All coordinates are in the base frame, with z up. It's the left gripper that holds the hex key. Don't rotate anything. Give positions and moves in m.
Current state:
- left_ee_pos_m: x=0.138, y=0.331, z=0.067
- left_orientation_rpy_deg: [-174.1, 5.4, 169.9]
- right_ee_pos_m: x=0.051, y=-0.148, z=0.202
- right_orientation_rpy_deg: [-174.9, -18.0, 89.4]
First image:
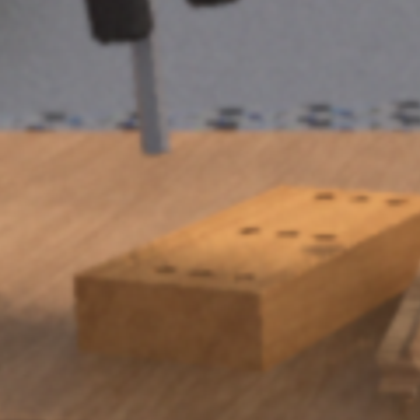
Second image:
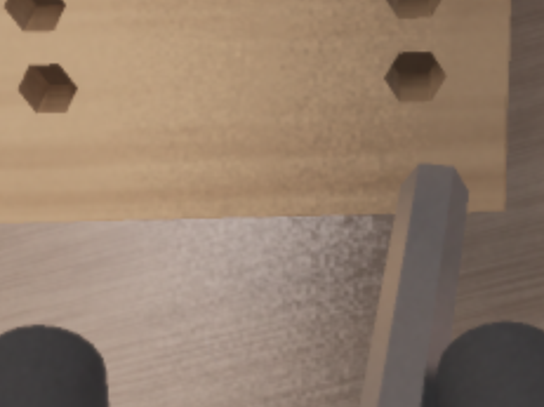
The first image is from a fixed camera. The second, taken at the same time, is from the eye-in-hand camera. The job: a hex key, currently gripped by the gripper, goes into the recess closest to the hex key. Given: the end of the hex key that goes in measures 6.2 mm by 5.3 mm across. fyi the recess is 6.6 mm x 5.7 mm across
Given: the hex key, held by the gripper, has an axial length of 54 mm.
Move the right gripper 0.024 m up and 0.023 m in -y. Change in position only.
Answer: x=0.000, y=-0.023, z=0.024
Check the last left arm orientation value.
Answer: [-174.1, 5.4, 169.9]
